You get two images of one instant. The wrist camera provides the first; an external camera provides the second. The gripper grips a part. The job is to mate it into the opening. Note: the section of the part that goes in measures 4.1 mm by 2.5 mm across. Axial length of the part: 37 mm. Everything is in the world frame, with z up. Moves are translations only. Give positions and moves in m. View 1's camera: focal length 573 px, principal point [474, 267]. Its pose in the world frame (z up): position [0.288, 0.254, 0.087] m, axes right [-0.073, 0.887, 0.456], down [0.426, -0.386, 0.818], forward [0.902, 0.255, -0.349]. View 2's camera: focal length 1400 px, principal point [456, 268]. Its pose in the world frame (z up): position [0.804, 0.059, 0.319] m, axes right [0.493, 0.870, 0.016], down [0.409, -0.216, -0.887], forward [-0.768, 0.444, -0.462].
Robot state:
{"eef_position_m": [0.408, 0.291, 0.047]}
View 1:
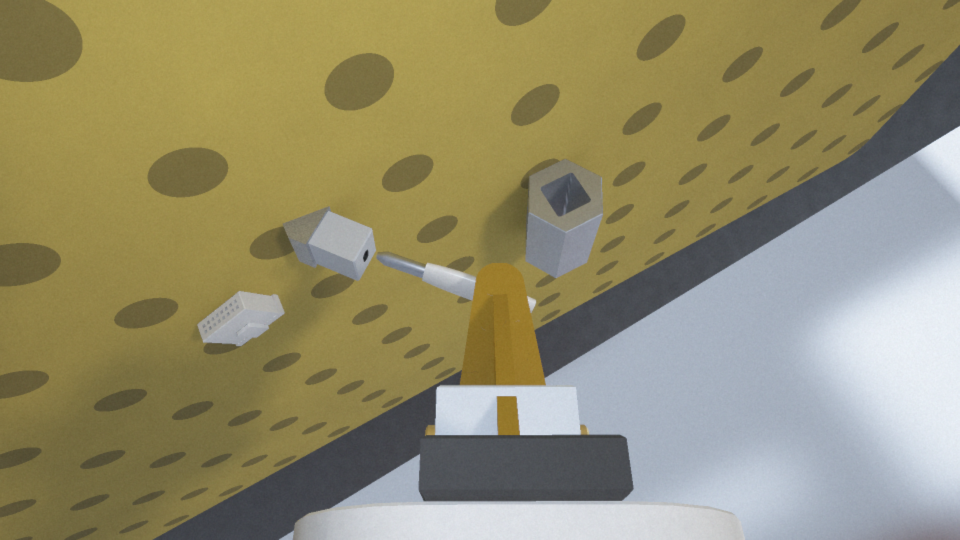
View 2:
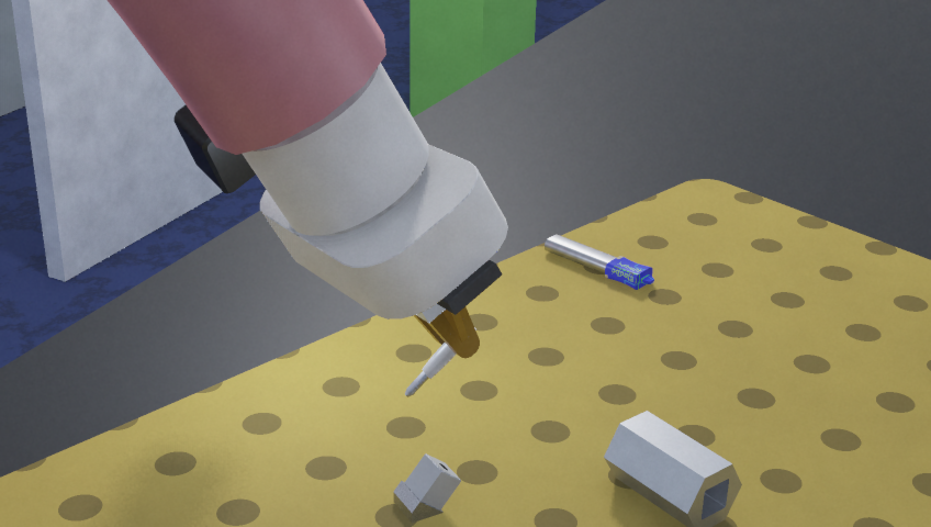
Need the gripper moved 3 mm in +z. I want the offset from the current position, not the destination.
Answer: [0.000, 0.000, 0.003]
